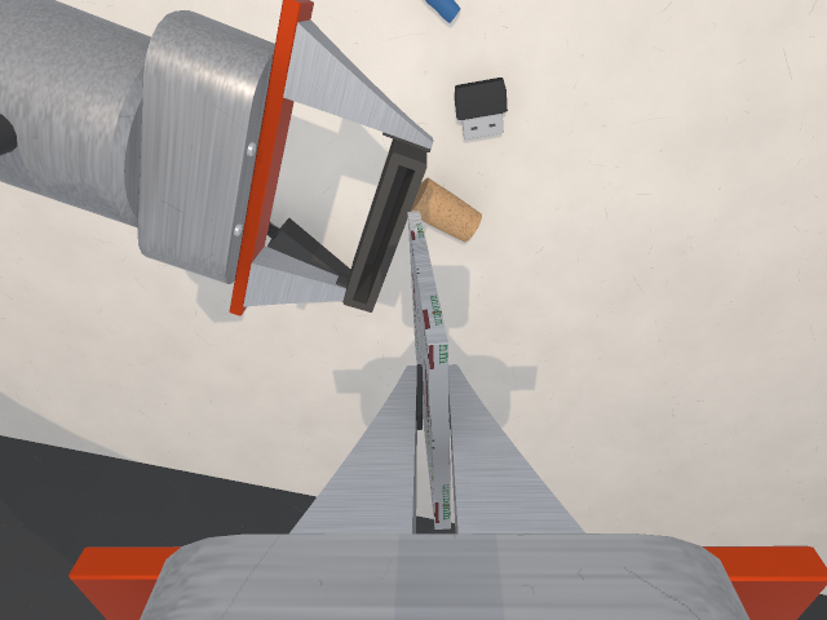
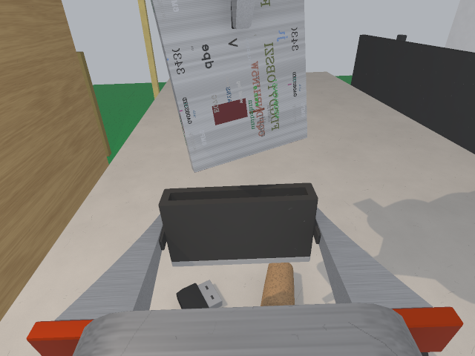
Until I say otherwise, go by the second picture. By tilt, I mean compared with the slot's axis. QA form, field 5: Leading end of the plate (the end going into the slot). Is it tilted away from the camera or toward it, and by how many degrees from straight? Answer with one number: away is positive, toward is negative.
-2°
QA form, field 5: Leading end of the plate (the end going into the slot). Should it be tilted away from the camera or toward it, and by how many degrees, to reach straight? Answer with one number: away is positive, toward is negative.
2°
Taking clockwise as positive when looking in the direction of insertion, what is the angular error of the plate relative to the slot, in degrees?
-22°
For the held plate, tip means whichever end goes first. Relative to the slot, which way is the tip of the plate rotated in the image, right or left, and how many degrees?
Right, 6 degrees
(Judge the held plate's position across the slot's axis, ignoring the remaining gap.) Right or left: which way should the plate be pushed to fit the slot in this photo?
It should be pushed to the left.
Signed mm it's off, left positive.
-7 mm
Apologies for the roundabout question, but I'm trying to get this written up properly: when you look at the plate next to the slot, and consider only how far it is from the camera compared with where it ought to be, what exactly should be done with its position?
Move it closer to the camera
